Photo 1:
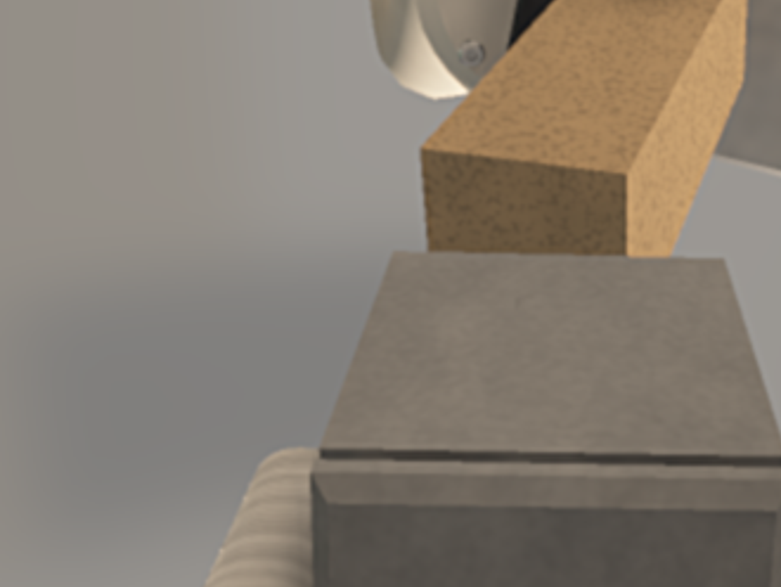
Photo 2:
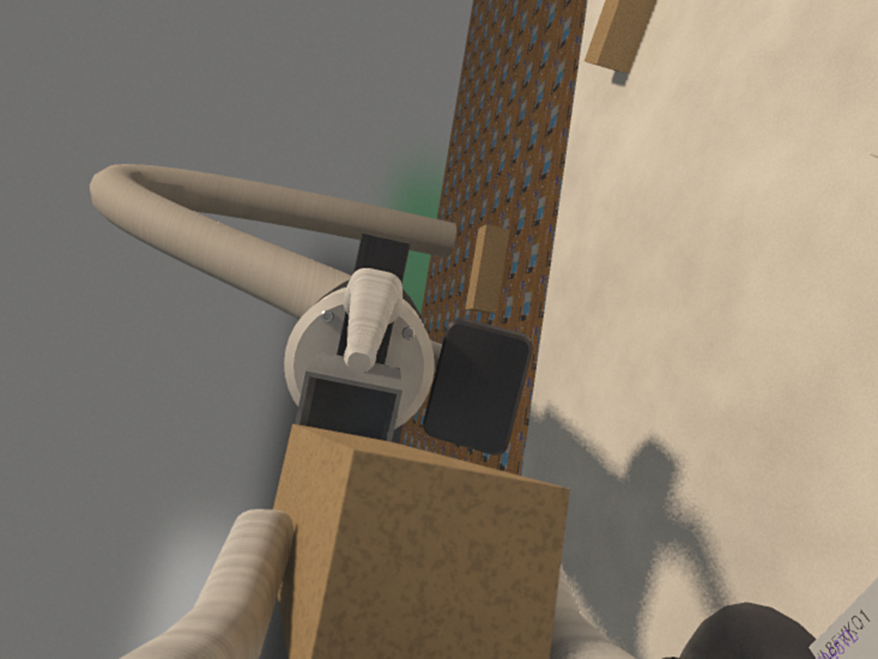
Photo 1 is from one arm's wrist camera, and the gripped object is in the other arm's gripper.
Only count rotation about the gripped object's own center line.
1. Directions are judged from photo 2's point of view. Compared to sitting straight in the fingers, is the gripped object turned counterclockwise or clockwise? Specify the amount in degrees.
clockwise, 9°

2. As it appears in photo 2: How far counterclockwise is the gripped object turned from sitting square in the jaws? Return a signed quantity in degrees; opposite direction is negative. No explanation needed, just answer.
-9

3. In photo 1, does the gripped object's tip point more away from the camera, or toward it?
toward
